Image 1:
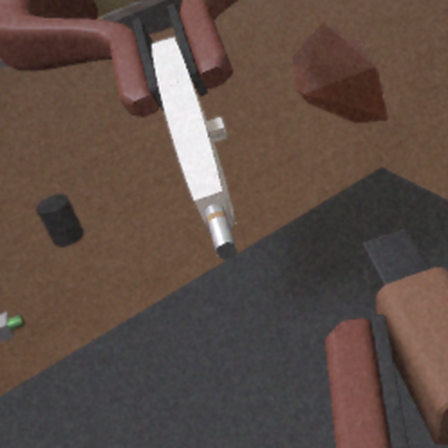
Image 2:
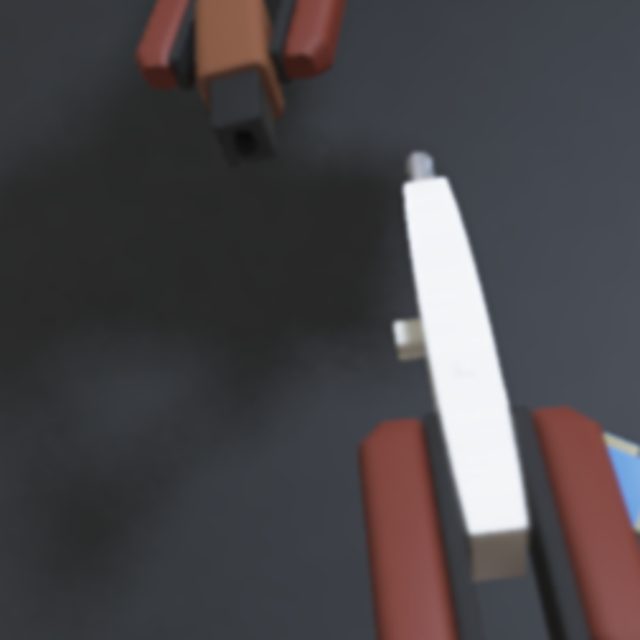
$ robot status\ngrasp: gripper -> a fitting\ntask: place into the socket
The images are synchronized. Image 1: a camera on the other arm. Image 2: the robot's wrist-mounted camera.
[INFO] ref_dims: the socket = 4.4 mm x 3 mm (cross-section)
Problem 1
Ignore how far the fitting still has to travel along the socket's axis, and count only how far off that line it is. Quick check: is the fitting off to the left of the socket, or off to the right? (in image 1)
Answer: It's off to the left.
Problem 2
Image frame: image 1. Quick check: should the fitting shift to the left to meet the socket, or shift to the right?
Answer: It should shift to the right.
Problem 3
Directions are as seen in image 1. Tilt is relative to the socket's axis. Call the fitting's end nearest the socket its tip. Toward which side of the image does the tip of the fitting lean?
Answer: Left
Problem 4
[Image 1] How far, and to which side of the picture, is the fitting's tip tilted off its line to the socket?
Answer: 2° to the left
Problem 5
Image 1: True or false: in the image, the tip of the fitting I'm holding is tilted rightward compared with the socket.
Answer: False
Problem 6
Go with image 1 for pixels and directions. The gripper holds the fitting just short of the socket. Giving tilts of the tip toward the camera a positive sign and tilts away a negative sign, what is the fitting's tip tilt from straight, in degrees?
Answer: -5°
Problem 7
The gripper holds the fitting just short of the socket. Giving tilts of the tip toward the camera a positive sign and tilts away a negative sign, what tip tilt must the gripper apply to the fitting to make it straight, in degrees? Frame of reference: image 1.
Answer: +5°
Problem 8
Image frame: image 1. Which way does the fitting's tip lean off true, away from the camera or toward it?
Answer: Away
